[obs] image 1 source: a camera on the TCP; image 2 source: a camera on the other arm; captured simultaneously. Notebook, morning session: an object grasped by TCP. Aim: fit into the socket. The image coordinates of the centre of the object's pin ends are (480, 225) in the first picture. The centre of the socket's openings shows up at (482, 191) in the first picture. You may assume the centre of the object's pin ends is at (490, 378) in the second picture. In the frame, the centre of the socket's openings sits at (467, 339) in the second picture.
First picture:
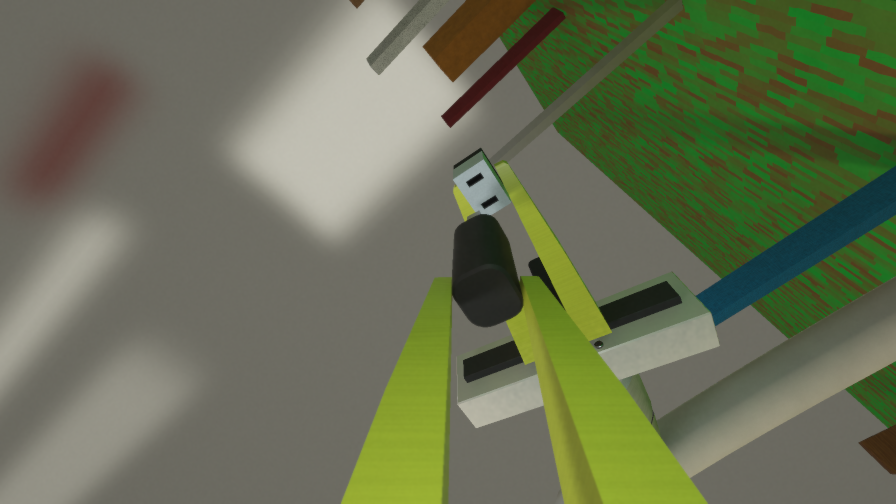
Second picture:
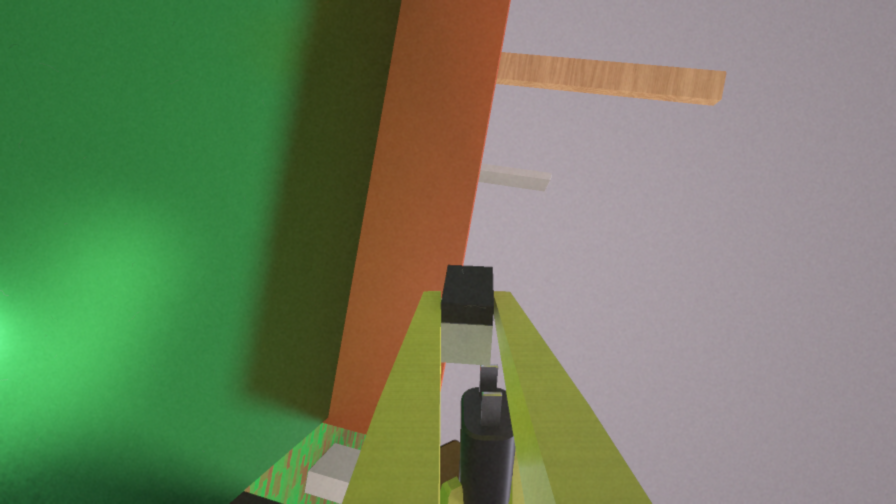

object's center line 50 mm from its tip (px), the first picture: (486, 284)
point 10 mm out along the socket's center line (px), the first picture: (483, 198)
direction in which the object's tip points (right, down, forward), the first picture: [0.05, -0.46, 0.89]
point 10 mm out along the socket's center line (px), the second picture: (466, 361)
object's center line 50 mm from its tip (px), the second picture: (484, 470)
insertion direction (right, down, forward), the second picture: [0.00, -0.89, -0.46]
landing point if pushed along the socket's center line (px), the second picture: (491, 364)
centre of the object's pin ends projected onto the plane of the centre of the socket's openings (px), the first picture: (479, 220)
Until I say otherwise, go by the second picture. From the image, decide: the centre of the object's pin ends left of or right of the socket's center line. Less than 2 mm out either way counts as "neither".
right
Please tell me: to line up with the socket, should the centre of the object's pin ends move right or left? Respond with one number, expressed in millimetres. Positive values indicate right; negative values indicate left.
-8.8
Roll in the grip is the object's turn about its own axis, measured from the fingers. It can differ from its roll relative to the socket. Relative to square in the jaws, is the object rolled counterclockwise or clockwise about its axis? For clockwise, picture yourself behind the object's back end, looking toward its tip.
counterclockwise
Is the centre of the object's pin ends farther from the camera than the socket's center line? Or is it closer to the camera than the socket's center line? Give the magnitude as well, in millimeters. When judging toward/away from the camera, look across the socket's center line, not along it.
closer, 11.4 mm
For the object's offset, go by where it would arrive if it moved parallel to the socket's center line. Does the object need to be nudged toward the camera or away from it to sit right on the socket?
Away from it
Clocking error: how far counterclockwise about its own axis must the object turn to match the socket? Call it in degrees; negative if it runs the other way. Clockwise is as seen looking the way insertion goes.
+3.8
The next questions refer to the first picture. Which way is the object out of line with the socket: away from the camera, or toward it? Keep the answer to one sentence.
It is out of line away from the camera.
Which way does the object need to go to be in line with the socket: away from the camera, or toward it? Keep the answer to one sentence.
It needs to go toward the camera.
